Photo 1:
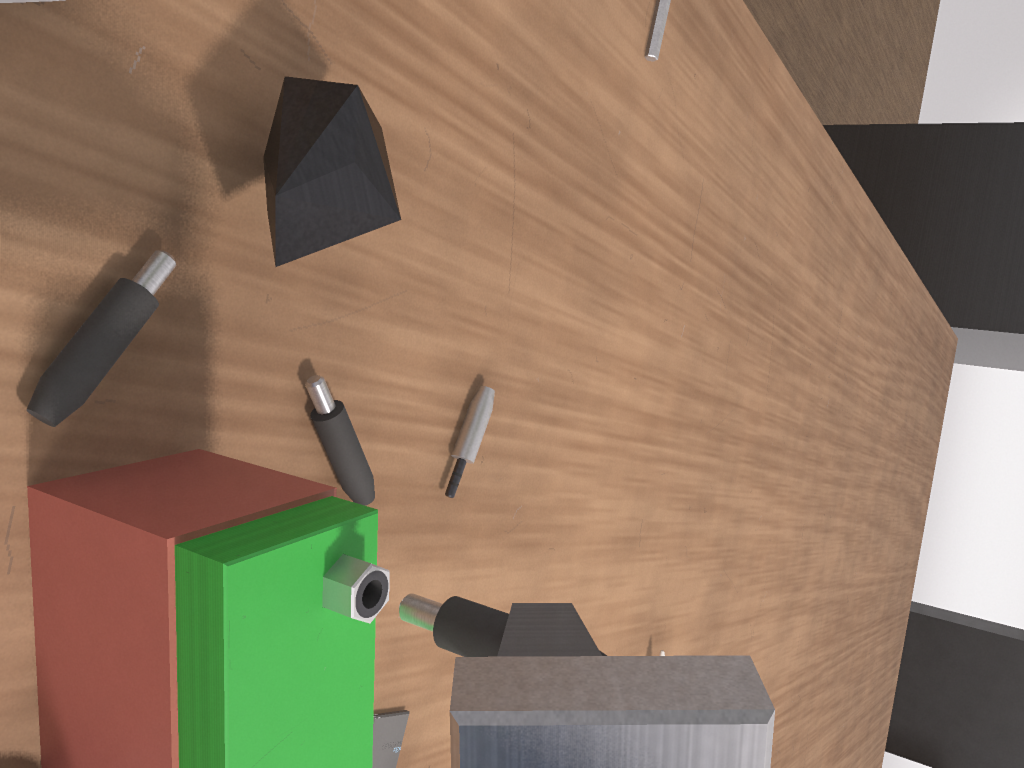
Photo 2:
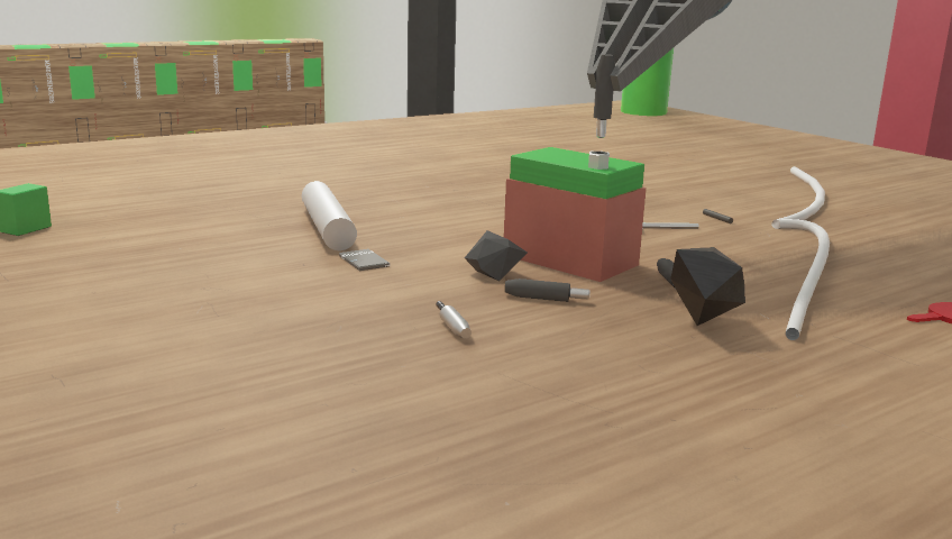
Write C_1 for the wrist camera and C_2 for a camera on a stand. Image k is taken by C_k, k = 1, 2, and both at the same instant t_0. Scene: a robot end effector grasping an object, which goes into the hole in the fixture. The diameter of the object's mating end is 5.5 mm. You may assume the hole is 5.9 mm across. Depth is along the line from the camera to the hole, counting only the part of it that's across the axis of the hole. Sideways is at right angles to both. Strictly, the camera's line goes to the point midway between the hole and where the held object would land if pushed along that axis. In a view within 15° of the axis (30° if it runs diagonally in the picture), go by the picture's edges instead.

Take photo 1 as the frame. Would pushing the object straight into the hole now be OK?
Yes. It's lined up and straight, so guide it straight in.
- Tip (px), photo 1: (405, 606)
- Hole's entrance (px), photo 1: (372, 594)
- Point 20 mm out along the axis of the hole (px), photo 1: (450, 622)
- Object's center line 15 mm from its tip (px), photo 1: (466, 628)
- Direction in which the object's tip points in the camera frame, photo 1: [-0.82, -0.14, 0.55]
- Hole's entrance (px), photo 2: (599, 152)
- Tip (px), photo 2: (600, 137)
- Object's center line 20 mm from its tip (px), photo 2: (603, 101)
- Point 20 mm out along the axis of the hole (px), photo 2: (602, 117)
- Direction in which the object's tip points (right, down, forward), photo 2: [-0.04, 0.95, 0.32]
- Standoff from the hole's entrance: 8.7 mm
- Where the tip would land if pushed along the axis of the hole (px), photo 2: (599, 152)
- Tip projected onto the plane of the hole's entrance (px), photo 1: (372, 594)

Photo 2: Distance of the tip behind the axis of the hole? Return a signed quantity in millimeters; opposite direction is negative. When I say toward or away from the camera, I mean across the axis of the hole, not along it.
0.0
